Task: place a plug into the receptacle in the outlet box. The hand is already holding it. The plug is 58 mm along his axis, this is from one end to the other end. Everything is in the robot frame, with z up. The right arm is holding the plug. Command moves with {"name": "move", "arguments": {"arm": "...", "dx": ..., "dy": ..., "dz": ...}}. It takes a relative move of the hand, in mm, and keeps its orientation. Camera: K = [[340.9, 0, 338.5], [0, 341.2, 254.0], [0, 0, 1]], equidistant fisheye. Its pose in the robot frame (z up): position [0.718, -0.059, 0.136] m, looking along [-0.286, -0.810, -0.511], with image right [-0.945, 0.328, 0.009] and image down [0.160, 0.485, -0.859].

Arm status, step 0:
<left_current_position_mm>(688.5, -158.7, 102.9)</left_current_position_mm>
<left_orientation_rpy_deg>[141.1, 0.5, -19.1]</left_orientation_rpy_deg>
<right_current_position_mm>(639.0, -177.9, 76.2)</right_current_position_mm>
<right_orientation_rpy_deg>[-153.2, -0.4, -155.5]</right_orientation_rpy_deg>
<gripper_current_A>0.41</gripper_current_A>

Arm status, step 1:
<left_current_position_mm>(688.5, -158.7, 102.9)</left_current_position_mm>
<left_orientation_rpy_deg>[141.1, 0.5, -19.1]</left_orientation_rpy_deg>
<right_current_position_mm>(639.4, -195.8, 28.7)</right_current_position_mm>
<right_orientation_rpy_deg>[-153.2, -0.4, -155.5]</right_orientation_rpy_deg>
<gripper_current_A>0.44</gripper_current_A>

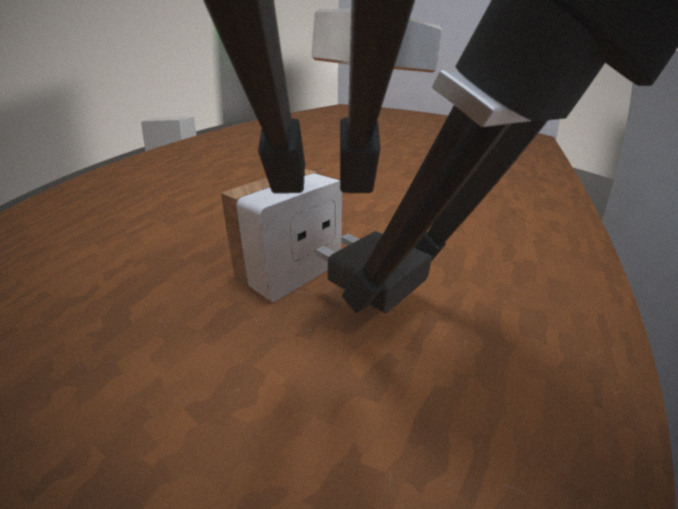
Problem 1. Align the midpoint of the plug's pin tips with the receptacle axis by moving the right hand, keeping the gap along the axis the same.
{"name": "move", "arguments": {"arm": "right", "dx": -0.7, "dy": -0.4, "dz": 3.7}}
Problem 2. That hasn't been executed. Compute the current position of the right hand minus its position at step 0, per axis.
(0.4, -17.9, -47.5)
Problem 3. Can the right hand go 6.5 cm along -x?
{"name": "move", "arguments": {"arm": "right", "dx": -65.0, "dy": 0.0, "dz": 0.0}}
